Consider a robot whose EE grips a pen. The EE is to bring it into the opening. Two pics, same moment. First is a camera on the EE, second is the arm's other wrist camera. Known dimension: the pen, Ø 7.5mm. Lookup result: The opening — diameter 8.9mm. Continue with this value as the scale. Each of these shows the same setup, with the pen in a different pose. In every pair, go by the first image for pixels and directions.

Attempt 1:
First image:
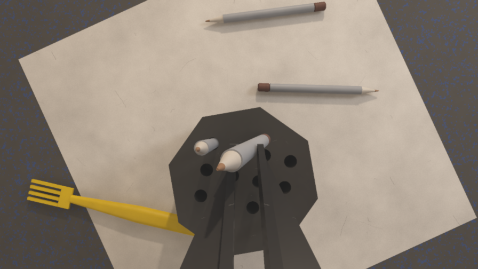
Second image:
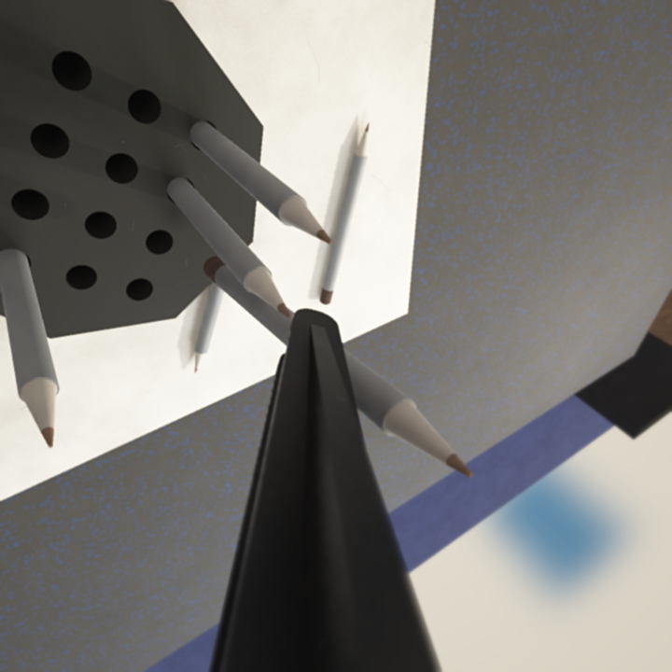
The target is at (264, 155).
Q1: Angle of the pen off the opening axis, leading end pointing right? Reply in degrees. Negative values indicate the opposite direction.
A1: 11

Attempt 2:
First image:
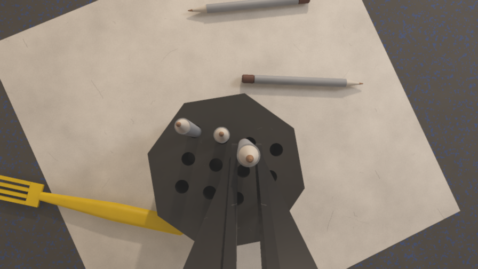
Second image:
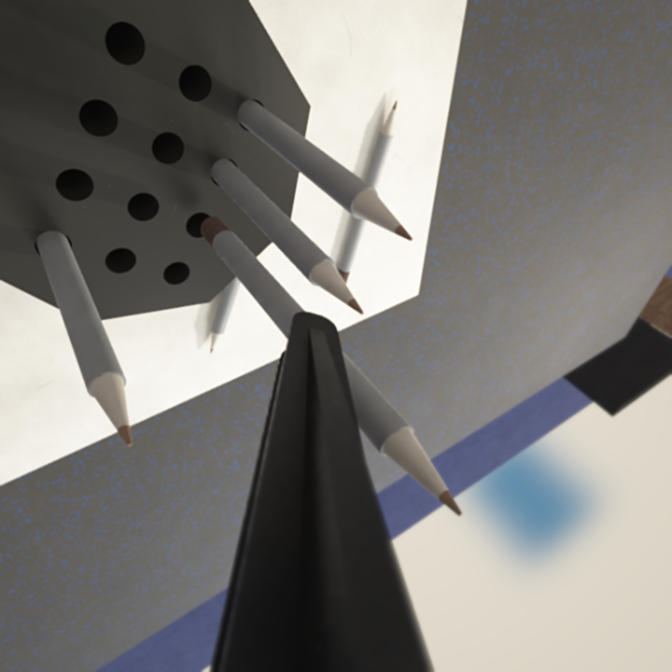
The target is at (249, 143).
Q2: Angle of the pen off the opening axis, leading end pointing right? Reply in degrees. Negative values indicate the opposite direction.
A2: 3

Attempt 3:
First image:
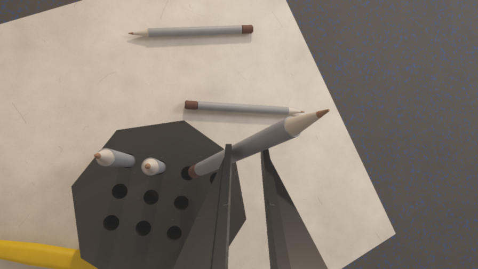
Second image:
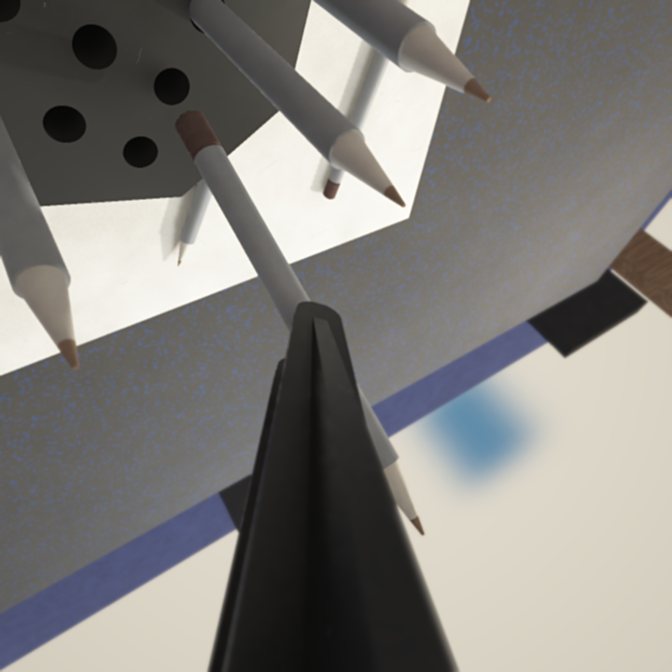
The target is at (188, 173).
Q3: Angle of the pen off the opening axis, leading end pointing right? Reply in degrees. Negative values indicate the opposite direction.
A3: -18

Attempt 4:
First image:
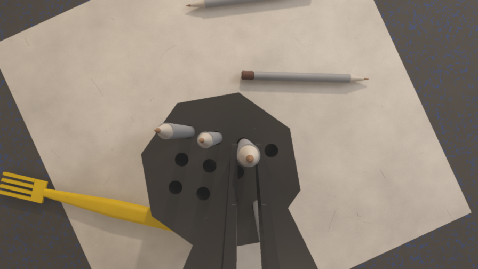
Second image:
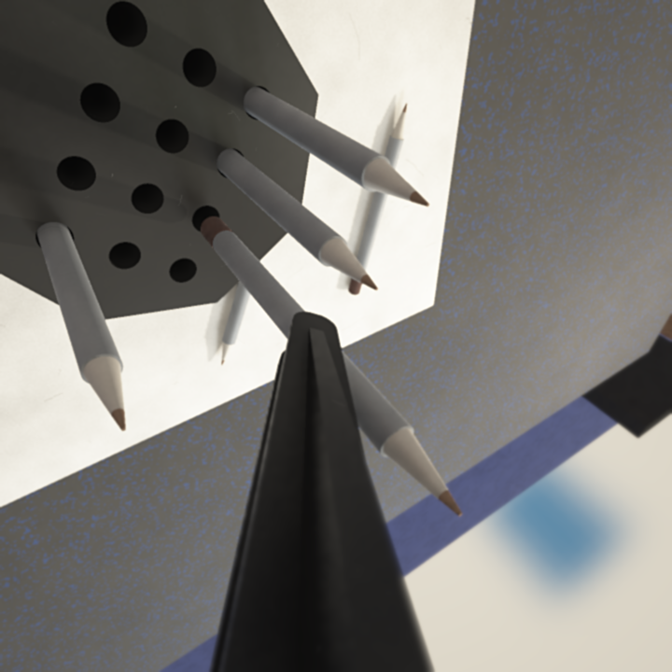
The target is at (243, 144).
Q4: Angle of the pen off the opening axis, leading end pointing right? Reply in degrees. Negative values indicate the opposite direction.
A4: 0
